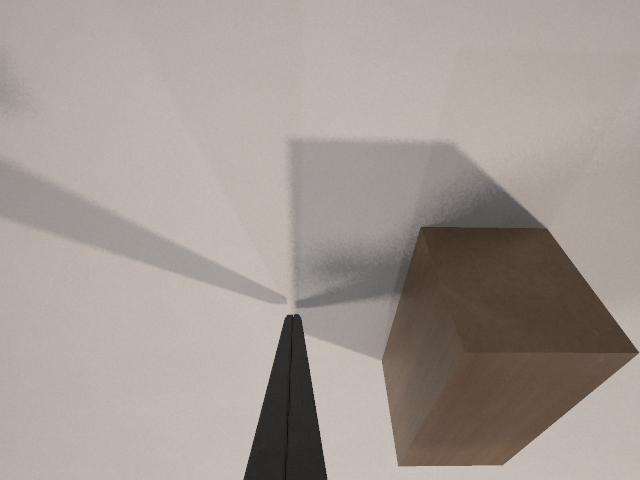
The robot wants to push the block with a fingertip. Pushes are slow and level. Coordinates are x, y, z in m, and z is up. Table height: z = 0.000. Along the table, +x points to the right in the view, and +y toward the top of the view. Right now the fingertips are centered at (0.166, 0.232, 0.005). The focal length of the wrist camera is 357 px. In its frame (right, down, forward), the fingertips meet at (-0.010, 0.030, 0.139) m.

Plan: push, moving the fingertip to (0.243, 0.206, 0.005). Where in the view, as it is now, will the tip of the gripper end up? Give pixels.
(471, 349)

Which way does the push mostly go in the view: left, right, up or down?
right

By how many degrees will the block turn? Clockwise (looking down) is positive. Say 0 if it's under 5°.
-46
